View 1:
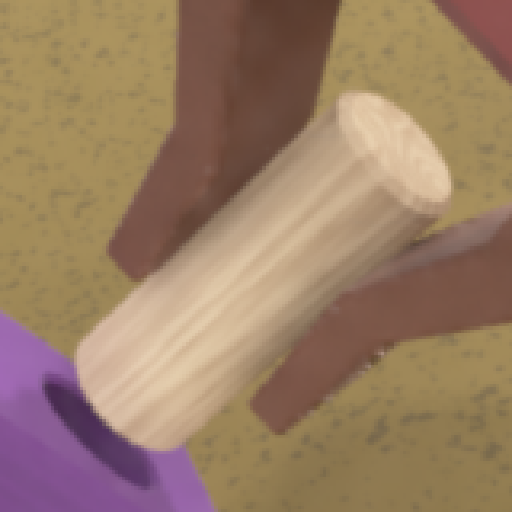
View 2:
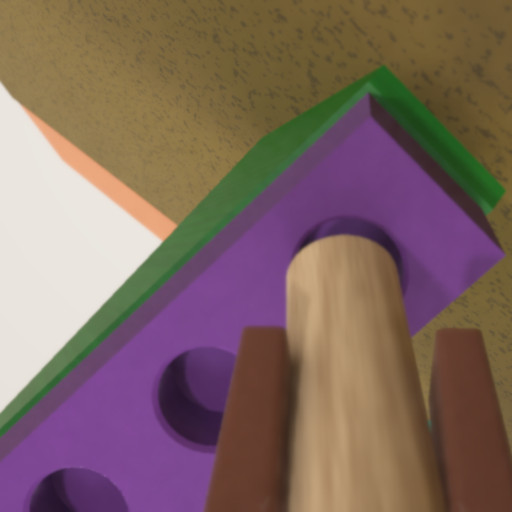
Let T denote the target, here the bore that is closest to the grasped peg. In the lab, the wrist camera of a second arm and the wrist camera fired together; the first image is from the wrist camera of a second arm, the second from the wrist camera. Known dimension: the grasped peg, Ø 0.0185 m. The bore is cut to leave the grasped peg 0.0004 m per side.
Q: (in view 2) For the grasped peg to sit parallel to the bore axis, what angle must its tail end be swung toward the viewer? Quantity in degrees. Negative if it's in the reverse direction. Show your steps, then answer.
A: If it were straight, the grasped peg would be seen about 24° from end-on
It's seen about 42° from end-on
Its tail end leans 42 - 24 = 18° away from the viewer, so its tip points toward the viewer
So: 18
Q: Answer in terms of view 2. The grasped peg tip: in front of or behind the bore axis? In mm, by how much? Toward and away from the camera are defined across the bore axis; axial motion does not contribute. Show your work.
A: View 2: tip at (341, 274), bore at (348, 273)
View 1: tip at (127, 396), bore at (101, 431)
Let g be the gap along the axis, d the offset away from view 2's camera, and s the offset to the right in view 2
s ≈ -1.3 mm
In view 2 it looks 0.3 mm out along the axis: 0.41 g + 0.91 d + 0.01 s = 0.3
In view 1 it looks 5.6 mm out along the axis: 0.96 g - 0.26 d - 0.06 s = 5.6
Solving: g = 5.2 mm, d = -2.0 mm
So: in front, 2.0 mm
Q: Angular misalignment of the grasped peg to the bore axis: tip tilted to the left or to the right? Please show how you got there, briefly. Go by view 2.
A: Tip at (341, 274)
30 mm back along its center line: (359, 437)
If it were straight, that would be at (336, 376)
The difference has a component of 24.7 px to the right
At about 7.83 px/mm, that's 24.7 / 7.83 = 3.2 mm
Its tail end leans asin(3.2 / 30) = 6° that way, so its tip points to the left
So: left
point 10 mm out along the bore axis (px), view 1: (155, 378)
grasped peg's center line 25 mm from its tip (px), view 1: (253, 282)
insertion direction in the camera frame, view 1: [-0.72, 0.68, 0.17]
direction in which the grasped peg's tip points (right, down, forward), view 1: [-0.69, 0.55, 0.47]
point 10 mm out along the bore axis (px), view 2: (348, 299)
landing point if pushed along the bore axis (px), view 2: (342, 262)
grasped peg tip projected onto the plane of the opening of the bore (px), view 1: (100, 424)
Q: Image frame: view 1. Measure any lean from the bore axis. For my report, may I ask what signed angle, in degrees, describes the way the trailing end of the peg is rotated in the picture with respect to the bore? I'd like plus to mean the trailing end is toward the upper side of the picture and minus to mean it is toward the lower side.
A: -2°
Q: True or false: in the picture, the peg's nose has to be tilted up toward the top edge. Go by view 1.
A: False
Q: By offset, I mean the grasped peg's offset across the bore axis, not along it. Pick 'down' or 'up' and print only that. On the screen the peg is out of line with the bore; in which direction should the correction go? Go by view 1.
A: down
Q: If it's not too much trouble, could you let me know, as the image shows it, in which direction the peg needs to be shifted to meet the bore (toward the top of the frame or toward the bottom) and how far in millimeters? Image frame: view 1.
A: Toward the bottom of the frame, 0.8 mm
